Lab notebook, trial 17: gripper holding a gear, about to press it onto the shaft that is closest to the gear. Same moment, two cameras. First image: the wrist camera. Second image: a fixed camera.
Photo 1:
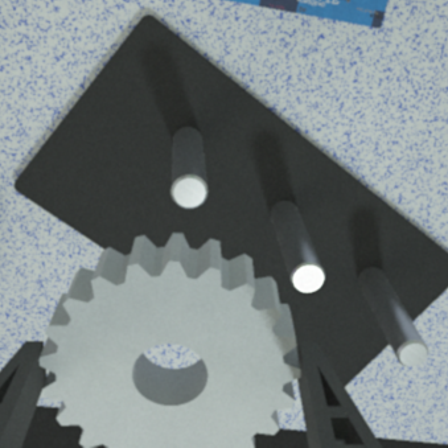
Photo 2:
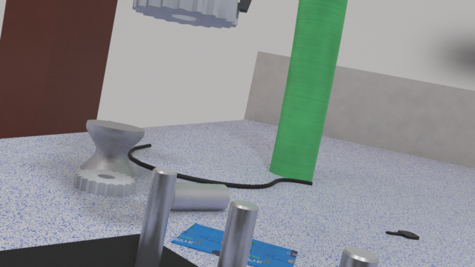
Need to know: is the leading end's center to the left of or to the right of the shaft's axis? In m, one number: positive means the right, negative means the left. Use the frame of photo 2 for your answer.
-0.0048
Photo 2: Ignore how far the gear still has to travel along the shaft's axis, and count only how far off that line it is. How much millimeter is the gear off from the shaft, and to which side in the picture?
4.8 mm to the left
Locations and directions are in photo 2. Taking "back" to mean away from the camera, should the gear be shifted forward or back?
forward
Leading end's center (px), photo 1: (173, 340)
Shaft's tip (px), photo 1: (189, 192)
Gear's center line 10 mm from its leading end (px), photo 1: (170, 370)
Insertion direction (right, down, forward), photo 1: [-0.06, -0.31, 0.95]
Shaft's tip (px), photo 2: (165, 170)
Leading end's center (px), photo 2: (185, 17)
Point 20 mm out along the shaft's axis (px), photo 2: (172, 134)
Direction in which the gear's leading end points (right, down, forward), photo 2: [-0.14, 0.99, 0.09]
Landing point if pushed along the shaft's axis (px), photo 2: (156, 168)
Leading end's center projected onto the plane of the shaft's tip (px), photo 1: (176, 192)
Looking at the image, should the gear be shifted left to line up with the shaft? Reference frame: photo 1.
No
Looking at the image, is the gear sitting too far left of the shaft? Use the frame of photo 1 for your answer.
Yes
